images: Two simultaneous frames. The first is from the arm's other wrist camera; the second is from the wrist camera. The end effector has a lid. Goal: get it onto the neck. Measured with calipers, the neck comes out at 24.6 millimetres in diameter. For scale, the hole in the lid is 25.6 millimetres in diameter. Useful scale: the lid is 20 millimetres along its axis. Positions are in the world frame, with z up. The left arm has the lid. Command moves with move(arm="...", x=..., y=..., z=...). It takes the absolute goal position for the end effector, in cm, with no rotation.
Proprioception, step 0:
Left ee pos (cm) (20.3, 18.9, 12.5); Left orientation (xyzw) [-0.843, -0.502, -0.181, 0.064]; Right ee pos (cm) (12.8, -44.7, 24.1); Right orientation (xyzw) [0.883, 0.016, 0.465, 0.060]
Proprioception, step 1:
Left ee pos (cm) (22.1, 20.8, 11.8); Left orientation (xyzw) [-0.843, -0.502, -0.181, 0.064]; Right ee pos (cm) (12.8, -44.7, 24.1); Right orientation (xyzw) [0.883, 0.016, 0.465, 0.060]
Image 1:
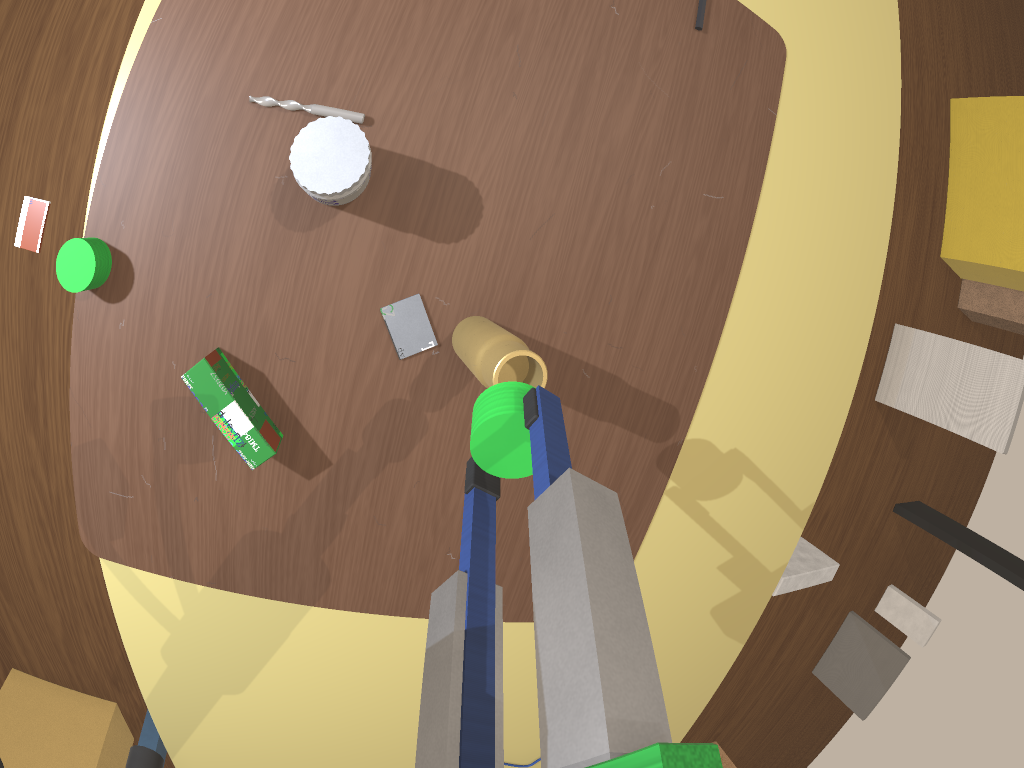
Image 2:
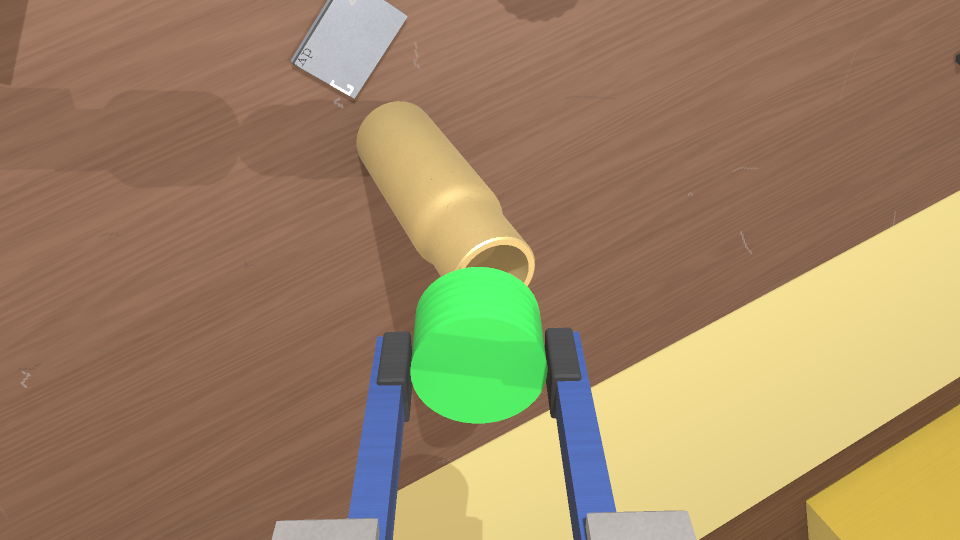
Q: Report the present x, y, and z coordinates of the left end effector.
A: (22.1, 20.8, 11.8)
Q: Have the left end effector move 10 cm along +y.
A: move(arm="left", x=22.1, y=30.8, z=11.8)
